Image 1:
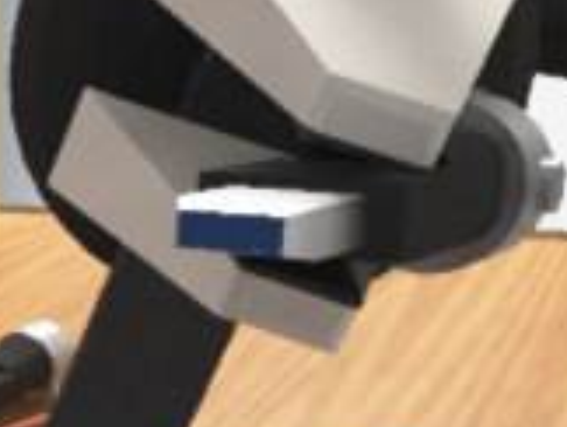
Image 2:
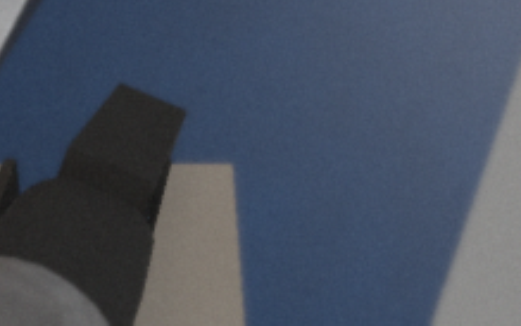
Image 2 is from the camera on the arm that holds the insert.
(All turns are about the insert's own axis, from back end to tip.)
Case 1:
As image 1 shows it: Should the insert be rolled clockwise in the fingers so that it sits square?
yes
